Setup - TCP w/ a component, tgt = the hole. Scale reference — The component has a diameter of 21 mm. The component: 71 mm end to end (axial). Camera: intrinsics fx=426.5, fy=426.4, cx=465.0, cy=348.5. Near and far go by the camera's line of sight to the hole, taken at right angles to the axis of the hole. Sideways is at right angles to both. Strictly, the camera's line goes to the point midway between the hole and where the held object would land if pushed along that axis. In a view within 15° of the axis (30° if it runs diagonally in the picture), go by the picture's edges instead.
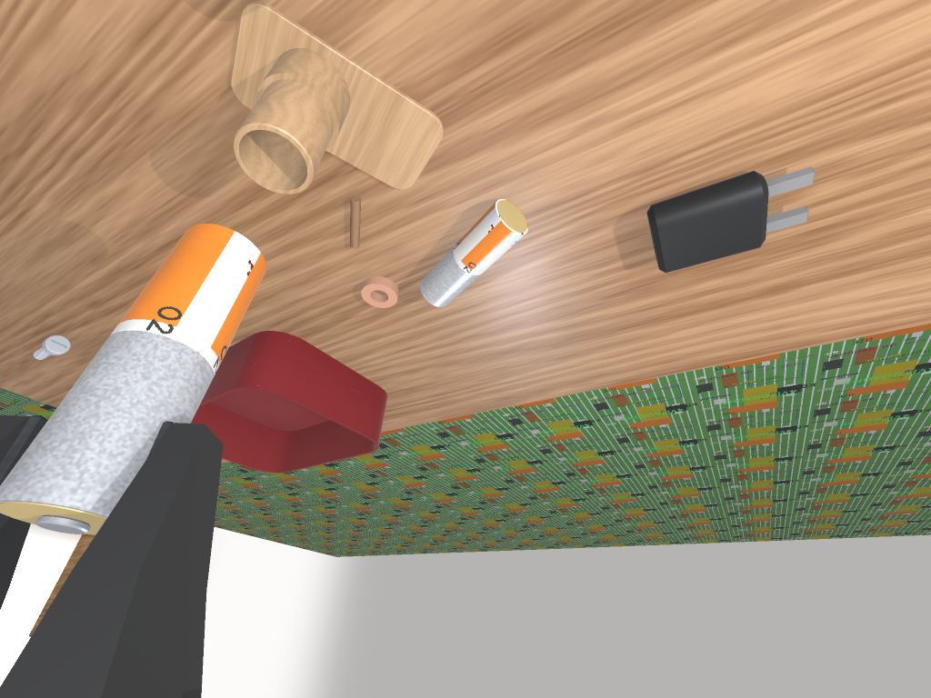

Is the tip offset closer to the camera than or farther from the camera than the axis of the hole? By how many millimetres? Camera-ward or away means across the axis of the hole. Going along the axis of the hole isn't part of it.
Closer, 1.3 mm

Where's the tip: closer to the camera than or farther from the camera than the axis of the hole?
Closer

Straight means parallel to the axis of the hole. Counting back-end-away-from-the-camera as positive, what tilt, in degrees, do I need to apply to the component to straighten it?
3 degrees

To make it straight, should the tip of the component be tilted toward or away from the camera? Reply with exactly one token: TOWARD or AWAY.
TOWARD

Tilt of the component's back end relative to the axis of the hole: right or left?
Left
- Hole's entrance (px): (273, 161)
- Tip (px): (226, 255)
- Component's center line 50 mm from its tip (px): (128, 417)
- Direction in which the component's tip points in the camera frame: [0.05, -0.79, 0.61]
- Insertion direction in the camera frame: [0.06, -0.82, 0.57]

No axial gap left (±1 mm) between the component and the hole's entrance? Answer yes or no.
No
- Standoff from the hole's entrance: 45.0 mm
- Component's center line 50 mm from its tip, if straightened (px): (136, 424)
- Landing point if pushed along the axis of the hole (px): (277, 160)
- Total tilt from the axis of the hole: 3 degrees
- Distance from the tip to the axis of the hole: 1.4 mm
